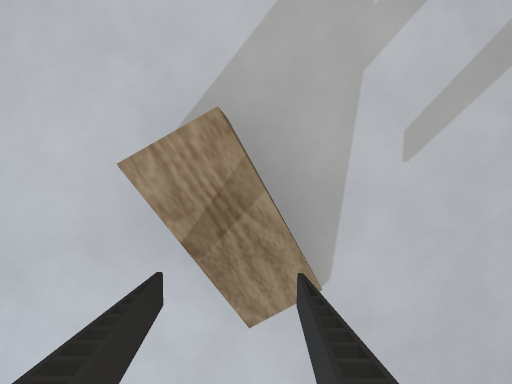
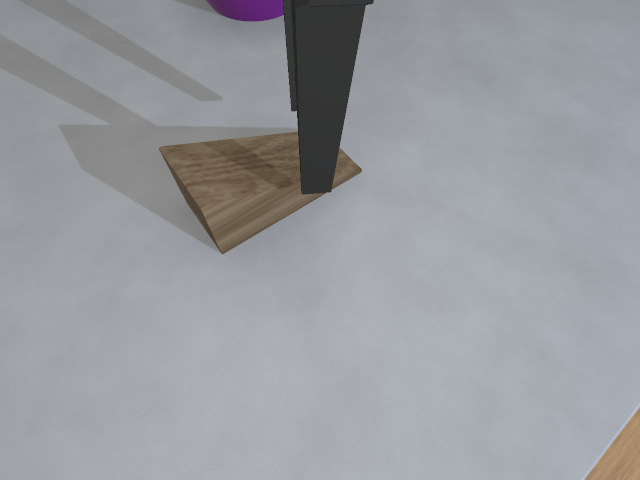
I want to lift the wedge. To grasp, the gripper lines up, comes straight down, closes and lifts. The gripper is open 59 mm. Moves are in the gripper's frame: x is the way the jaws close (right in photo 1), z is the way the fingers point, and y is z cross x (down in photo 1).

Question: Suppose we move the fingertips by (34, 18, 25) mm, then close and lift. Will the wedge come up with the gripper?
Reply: No.

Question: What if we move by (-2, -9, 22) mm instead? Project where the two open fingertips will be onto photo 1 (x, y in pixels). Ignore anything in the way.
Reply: (169, 254) and (287, 255)
